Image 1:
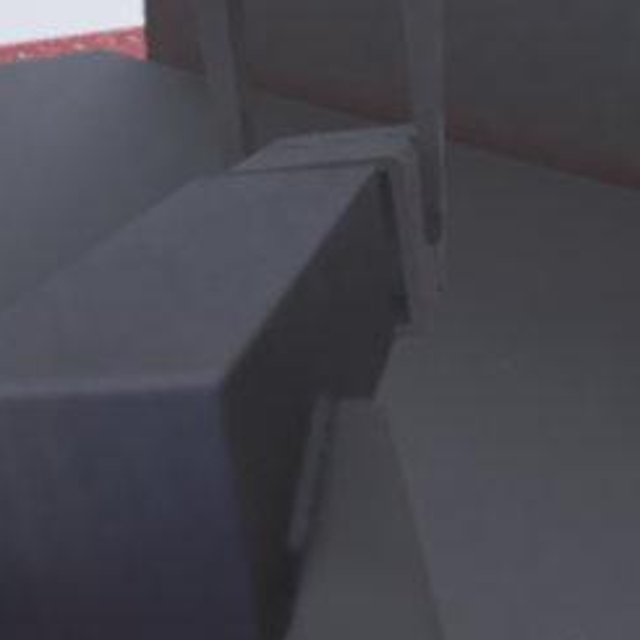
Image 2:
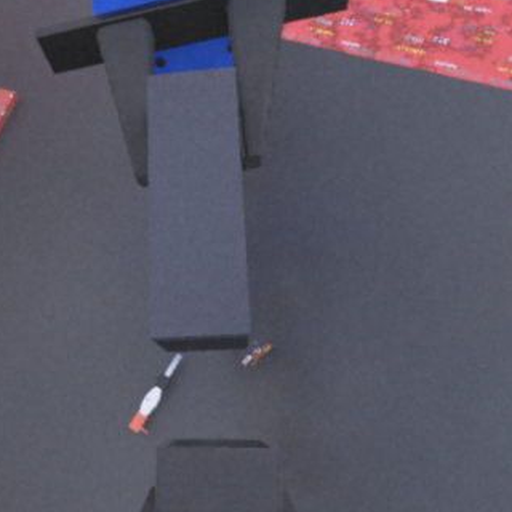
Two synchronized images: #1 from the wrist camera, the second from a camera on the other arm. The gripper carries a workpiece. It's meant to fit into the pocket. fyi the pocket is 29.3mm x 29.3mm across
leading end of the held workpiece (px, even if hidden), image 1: (299, 258)
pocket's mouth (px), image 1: (323, 256)
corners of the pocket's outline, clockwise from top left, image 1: (231, 186), (388, 170), (411, 323), (261, 336)
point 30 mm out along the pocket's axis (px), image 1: (282, 306)
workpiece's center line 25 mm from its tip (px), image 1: (261, 308)
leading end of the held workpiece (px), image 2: (203, 345)
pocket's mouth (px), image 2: (217, 443)
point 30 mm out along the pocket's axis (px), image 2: (216, 347)
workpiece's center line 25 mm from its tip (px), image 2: (200, 268)
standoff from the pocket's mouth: 29.6 mm
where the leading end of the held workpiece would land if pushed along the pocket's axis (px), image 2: (203, 445)
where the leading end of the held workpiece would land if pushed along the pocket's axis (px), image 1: (337, 214)
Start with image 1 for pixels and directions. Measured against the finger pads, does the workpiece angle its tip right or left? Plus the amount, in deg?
right, 3°
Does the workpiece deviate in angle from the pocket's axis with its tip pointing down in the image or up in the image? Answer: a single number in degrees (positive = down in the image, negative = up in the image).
0
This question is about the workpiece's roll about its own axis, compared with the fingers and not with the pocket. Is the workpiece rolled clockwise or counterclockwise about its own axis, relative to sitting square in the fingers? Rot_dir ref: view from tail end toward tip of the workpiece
counterclockwise
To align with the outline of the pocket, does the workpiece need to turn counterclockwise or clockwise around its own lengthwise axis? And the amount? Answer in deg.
counterclockwise, 2°
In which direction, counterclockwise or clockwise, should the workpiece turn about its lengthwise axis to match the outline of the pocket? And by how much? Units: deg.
counterclockwise, 2°
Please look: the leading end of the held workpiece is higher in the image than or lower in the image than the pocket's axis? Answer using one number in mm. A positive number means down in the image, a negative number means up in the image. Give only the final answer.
-7.9
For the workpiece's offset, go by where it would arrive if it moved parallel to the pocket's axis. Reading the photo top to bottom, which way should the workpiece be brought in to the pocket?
Toward the bottom
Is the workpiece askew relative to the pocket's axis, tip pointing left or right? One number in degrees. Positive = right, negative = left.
-2
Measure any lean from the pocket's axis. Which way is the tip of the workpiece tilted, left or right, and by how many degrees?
Left, 2 degrees
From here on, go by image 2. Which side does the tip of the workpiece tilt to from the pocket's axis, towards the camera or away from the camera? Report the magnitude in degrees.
0°
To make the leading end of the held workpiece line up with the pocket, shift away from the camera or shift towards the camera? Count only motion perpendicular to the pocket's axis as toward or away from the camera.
away
